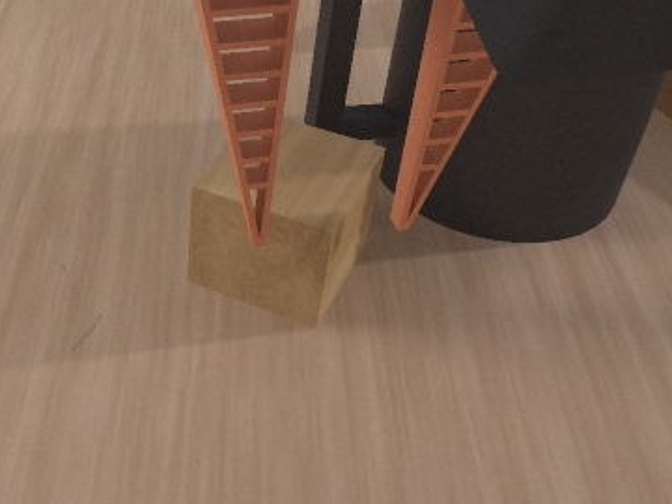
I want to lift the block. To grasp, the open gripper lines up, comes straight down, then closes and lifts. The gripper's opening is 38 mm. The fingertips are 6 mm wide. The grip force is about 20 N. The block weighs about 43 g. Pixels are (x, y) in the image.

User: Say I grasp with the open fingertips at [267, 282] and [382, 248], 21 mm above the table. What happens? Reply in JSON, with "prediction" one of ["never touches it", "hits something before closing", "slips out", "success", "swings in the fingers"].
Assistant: {"prediction": "slips out"}
